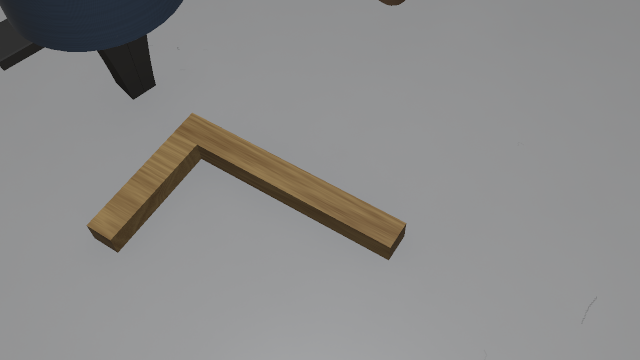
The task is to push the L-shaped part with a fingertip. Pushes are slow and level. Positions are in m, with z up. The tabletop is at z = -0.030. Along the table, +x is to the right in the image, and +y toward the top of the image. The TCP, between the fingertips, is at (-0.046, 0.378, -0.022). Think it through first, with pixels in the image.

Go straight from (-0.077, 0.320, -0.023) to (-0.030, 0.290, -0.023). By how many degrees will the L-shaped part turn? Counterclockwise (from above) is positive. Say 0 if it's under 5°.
Center of mass: (238, 185)
Path: (54, 180) to (141, 233)
Looking along the push, its line passes 0.044 m right of the center of mass.
Pushing on the right turns it counterclockwise.
Answer: 17
